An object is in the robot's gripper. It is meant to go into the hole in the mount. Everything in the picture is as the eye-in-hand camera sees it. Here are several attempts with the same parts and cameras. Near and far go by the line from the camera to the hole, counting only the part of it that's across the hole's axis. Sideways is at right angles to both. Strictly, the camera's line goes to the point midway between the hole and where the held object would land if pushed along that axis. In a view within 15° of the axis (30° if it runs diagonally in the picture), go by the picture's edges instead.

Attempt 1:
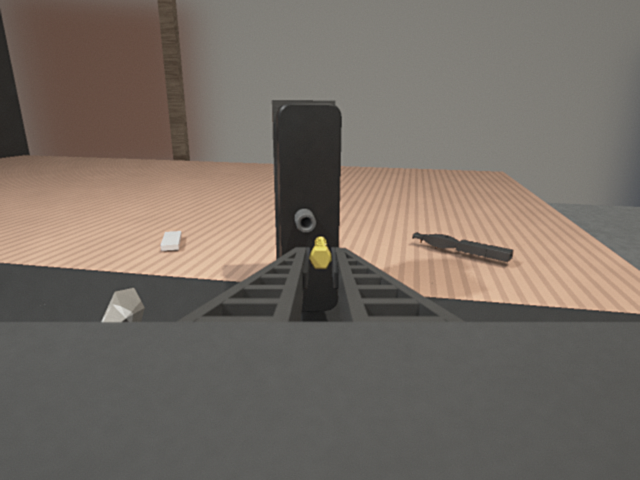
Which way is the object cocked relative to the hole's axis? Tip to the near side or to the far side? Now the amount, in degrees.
7° to the far side
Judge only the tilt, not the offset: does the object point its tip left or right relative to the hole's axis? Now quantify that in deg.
5° right
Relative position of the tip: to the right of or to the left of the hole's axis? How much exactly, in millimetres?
3 mm right
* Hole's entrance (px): (306, 223)

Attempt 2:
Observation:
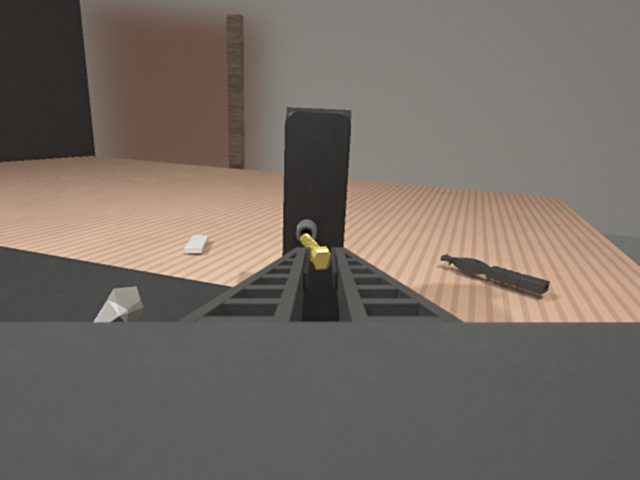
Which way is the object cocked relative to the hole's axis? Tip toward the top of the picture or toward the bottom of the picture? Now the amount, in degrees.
1° up
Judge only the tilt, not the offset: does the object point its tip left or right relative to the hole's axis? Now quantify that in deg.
15° left
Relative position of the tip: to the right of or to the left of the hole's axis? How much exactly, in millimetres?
1 mm right
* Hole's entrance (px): (306, 234)
